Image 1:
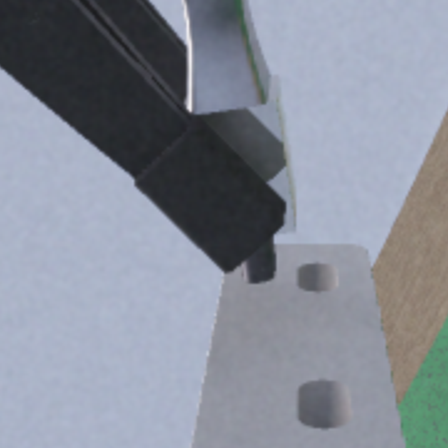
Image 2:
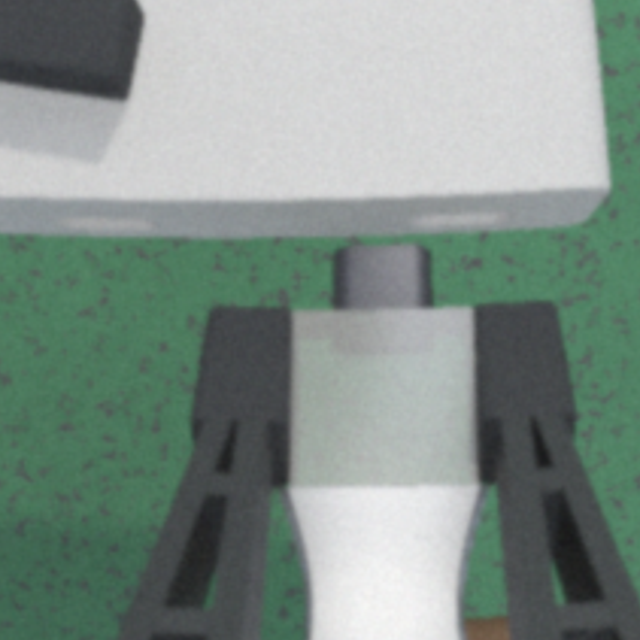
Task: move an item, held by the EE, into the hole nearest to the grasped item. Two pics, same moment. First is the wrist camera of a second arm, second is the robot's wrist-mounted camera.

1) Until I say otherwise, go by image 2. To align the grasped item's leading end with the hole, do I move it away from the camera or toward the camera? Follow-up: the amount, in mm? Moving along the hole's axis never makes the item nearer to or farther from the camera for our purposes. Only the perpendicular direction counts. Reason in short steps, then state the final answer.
Image 2: tip at [381, 251], hole at [460, 219]
Image 1: tip at [260, 269], hole at [317, 277]
Let g be the gap along the axis, d the offset away from image 2's camera, and s the offset to the right in image 2
s ≈ -9.3 mm
In image 2 it looks 3.2 mm out along the axis: 0.98 g + 0.18 d + 0.01 s = 3.2
In image 1 it looks -8.8 mm across the axis (right is positive): 1.0 d - 0.06 s = -8.8
Solving: g = 5.1 mm, d = -9.4 mm
Answer: 9.4 mm away
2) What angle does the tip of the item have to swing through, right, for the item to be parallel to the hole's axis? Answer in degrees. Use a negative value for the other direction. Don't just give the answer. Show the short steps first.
Tip at [381, 251]
30 mm back along its center line: [384, 512]
If it were straight, that would be at [388, 512]
The difference has a component of 2.4 px left
At about 9.42 px/mm, that's 2.4 / 9.42 = 0.3 mm
Its tail end leans asin(0.3 / 30) = 1° that way, so its tip points right
Answer: -1
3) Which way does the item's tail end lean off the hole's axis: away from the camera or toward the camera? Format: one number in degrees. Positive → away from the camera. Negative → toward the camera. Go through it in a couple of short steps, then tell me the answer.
If it were straight, the item would be seen about 81° from end-on
It's seen about 73° from end-on
Its tail end leans 81 - 73 = 8° toward the camera, so its tip points away from the camera
Answer: -8
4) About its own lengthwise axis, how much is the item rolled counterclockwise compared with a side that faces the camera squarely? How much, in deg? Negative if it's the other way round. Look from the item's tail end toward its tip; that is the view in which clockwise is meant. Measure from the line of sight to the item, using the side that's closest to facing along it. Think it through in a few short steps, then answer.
Across its tip, its midline runs from [334, 252] to [429, 250]
Square to the camera, that would run from [334, 252] to [429, 250]
So it's rolled about 0°
Answer: 0
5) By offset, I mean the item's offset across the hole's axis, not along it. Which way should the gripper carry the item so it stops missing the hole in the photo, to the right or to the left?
It should carry it to the right.
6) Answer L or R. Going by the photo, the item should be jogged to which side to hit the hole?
R
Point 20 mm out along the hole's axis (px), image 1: [317, 159]
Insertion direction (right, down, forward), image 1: [0.01, 0.99, 0.12]
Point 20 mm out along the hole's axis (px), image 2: [467, 381]
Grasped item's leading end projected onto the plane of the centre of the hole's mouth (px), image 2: [380, 208]
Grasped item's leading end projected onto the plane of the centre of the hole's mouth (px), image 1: [260, 299]
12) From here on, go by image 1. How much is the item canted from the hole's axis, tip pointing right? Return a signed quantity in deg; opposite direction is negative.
8
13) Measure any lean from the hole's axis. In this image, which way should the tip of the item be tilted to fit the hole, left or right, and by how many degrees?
Left, 8 degrees
